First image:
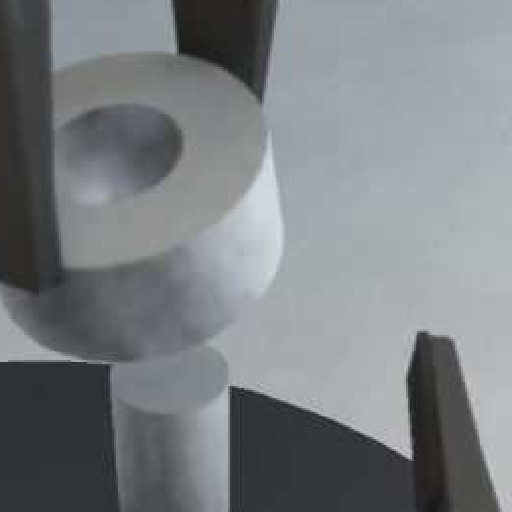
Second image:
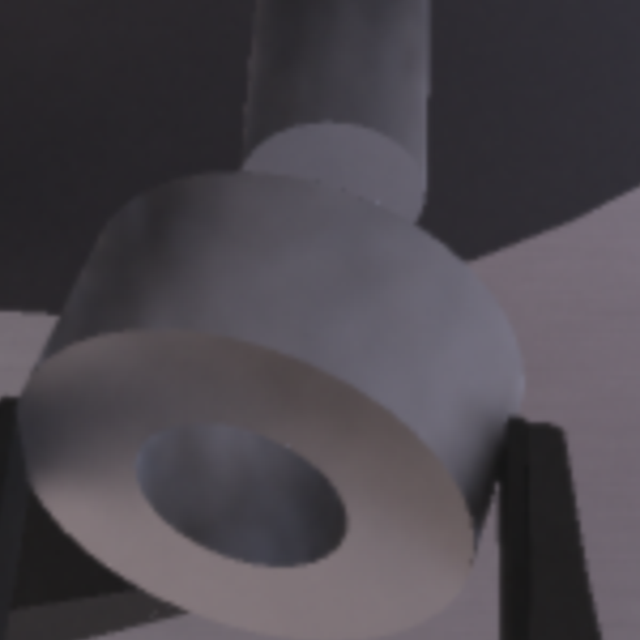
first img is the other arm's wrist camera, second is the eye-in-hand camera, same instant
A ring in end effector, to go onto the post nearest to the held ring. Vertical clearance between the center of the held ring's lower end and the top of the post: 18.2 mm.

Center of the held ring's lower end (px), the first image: [138, 251]
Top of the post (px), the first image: [169, 373]
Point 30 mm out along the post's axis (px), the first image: [162, 163]
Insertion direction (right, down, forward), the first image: [0.01, 0.76, 0.65]
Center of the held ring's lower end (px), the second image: [303, 340]
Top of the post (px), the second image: [332, 191]
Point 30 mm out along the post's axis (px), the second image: [315, 491]
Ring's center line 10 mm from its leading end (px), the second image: [263, 441]
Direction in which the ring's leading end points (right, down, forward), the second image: [0.27, -0.77, 0.57]
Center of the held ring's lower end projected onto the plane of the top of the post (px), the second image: [315, 165]
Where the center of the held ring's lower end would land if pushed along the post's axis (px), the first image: [145, 372]

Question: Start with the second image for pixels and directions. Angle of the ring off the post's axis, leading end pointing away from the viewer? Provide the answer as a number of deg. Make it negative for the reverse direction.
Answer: 0

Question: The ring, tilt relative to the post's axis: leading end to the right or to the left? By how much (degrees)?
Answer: Right, 14 degrees

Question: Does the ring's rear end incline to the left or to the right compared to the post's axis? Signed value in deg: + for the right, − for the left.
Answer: -14

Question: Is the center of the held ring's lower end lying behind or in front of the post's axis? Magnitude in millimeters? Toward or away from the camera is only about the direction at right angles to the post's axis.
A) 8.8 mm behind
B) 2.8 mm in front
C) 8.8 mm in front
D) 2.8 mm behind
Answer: B

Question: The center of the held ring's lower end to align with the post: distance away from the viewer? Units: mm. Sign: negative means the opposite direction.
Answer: 2.8
